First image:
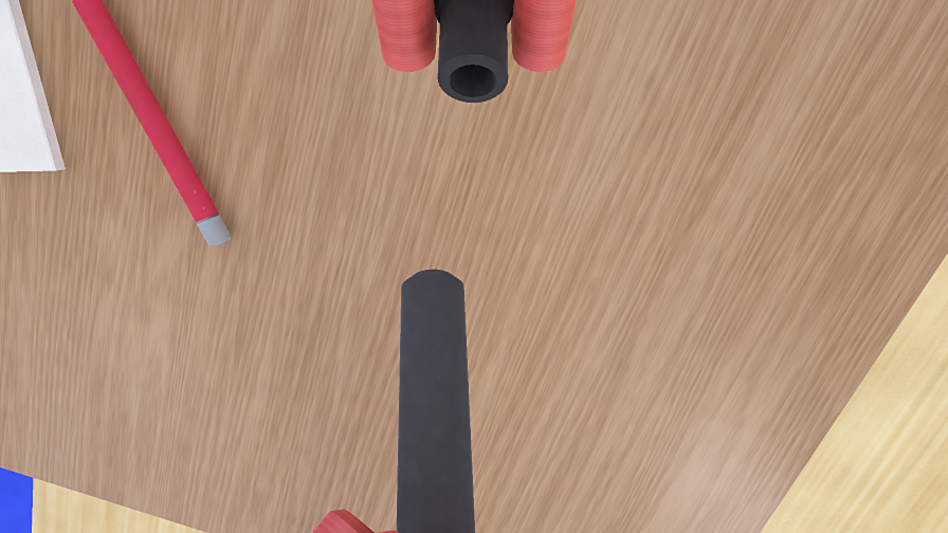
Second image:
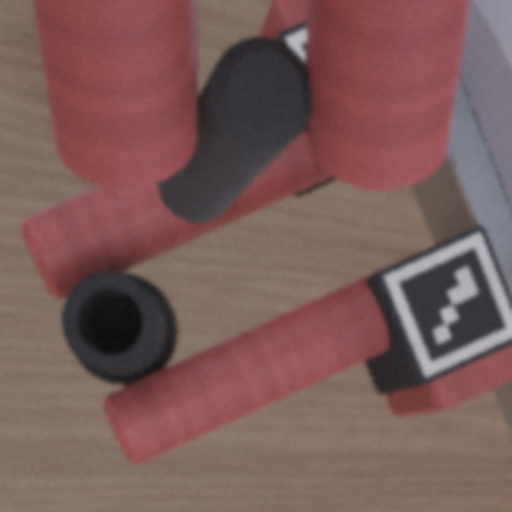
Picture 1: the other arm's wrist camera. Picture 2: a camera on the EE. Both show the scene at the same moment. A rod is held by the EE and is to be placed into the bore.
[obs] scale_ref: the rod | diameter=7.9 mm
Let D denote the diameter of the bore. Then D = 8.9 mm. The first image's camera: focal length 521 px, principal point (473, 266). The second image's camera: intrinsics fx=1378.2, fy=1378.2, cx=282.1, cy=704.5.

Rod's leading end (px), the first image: (432, 279)
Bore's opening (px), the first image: (472, 81)
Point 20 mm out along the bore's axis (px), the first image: (471, 175)
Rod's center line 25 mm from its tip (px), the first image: (435, 493)
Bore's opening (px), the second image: (109, 322)
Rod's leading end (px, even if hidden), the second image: (194, 184)
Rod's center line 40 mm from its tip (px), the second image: (259, 97)
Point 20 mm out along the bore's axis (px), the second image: (93, 312)
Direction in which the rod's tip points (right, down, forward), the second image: [-0.18, -0.20, 0.96]
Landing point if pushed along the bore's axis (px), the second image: (208, 237)
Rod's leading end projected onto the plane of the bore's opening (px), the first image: (443, 8)

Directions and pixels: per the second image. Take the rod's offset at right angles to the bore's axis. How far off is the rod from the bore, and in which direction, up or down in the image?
11.1 mm up

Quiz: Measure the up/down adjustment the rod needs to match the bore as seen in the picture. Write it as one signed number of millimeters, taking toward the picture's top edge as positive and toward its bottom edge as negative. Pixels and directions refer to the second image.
-11.1 mm

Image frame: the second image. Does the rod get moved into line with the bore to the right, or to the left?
left

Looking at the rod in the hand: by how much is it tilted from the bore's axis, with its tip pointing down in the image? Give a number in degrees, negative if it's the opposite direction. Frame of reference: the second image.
+0.4

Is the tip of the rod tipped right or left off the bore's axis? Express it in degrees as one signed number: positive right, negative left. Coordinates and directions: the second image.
-9.4

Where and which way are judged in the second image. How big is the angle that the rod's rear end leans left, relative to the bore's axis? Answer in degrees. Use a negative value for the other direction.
-9.4

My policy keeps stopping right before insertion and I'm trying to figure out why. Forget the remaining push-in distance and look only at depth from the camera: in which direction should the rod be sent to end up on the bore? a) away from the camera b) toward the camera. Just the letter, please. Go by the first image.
a

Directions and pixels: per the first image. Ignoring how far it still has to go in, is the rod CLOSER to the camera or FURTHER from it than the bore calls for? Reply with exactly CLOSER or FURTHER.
CLOSER
